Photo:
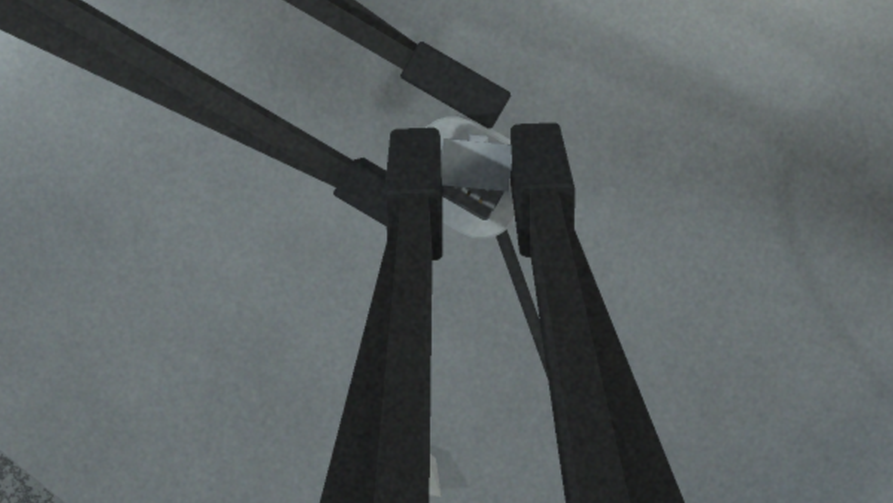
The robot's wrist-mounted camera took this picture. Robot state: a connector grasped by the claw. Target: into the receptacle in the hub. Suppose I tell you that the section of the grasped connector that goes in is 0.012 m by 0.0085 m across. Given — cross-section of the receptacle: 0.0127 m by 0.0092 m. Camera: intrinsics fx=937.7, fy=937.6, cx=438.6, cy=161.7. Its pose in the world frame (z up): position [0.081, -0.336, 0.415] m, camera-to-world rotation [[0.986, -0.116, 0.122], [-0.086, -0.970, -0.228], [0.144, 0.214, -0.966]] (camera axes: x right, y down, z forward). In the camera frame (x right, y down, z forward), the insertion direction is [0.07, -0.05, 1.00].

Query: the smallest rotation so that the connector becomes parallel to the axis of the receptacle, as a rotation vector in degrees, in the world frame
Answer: [-1, -2, 0]
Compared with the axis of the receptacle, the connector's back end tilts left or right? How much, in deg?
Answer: 2.6° right
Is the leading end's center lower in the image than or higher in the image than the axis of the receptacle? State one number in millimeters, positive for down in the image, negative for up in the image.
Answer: -6.1
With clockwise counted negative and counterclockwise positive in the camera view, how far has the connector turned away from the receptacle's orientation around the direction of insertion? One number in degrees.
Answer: +24.8°
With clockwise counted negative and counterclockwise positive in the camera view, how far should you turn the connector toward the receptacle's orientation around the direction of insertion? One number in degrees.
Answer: -24.8°
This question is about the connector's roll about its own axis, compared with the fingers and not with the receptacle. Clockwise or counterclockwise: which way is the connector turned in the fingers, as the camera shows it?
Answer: clockwise
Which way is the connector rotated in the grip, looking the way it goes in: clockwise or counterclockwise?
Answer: clockwise
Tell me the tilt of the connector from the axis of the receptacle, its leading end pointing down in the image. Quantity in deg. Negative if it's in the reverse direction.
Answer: -0.7
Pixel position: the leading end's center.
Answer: (474, 159)
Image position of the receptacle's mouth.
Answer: (471, 188)
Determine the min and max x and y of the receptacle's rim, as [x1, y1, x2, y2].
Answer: [434, 154, 508, 222]
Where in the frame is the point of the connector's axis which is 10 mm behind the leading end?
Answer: (475, 163)
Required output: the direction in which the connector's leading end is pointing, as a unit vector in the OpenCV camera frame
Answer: [0.02, -0.07, 1.00]
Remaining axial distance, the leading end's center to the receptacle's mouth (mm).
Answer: Unclear from nearly end-on: about 0 to 9 mm. A side view would help.
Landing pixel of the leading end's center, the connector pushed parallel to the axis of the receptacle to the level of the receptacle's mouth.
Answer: (475, 159)
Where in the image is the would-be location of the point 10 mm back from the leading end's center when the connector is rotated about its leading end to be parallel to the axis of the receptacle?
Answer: (473, 162)
